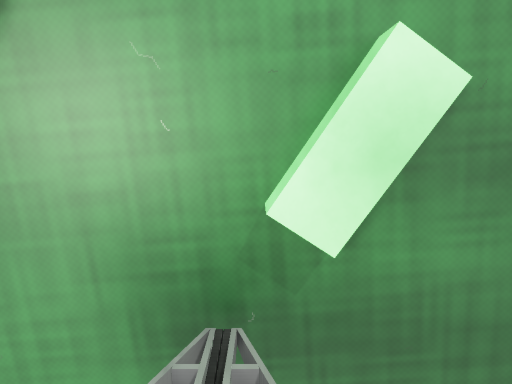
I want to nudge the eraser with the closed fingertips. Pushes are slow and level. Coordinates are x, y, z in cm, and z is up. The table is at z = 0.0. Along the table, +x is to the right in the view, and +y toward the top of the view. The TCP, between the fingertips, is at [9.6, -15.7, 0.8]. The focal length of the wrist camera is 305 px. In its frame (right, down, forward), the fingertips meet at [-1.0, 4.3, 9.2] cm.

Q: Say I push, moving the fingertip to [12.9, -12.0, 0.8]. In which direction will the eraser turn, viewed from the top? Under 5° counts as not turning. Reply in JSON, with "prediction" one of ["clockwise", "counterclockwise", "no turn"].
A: {"prediction": "counterclockwise"}

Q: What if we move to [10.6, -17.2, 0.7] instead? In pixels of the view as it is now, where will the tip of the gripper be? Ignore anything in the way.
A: [254, 379]

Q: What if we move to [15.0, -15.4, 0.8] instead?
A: [402, 328]
